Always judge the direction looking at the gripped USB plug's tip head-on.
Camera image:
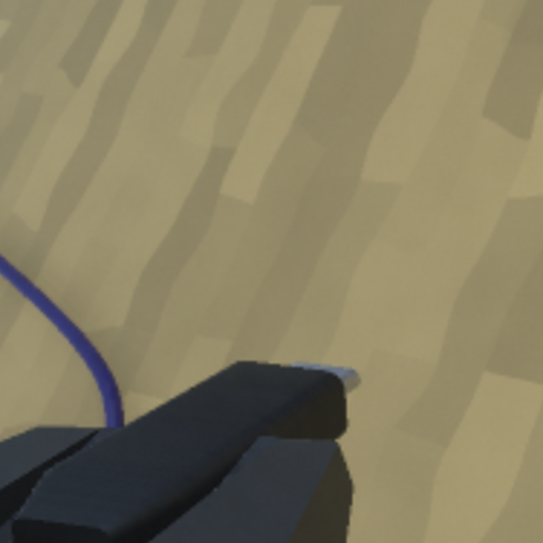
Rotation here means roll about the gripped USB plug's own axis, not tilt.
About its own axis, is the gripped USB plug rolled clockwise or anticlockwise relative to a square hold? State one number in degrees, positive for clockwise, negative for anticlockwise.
-5
